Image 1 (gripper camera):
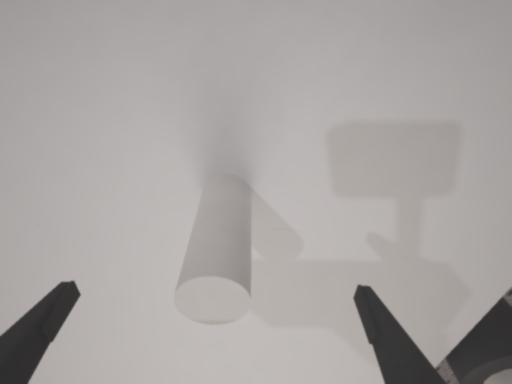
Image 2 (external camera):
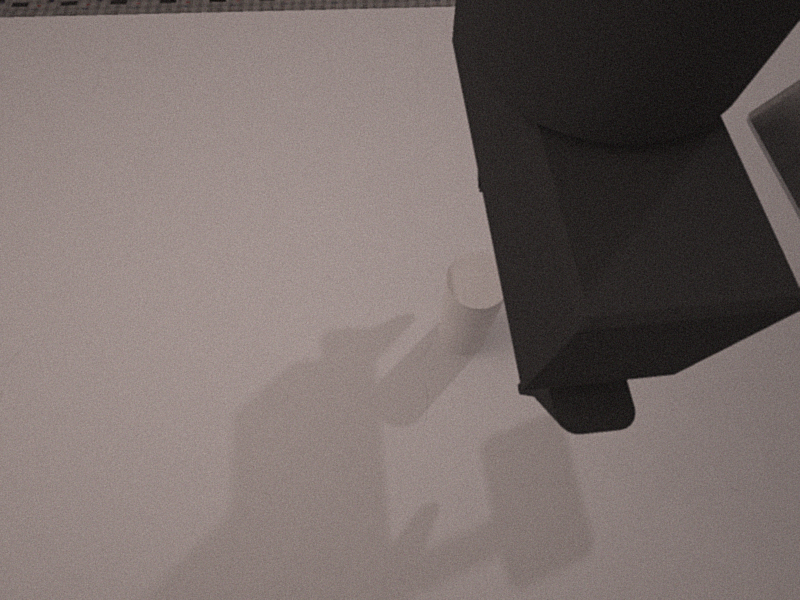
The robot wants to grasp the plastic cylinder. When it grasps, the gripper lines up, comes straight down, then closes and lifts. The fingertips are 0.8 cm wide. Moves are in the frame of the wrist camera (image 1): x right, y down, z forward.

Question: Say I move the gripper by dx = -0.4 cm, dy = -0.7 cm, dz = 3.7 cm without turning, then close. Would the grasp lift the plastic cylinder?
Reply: Yes.

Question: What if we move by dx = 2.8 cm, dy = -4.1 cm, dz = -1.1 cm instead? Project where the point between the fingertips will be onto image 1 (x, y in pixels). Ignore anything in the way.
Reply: [299, 177]

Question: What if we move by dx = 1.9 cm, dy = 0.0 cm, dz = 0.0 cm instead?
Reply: [269, 289]

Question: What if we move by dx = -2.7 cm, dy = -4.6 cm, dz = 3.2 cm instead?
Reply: [170, 172]

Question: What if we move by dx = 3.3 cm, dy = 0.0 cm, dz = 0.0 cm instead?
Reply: [307, 289]

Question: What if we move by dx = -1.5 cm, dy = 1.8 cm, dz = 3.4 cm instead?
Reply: [197, 303]

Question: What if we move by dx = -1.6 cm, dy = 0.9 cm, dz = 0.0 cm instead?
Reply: [175, 313]

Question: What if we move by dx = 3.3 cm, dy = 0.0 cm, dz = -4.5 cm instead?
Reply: [346, 362]

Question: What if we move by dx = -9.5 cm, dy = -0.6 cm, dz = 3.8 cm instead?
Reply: [42, 250]
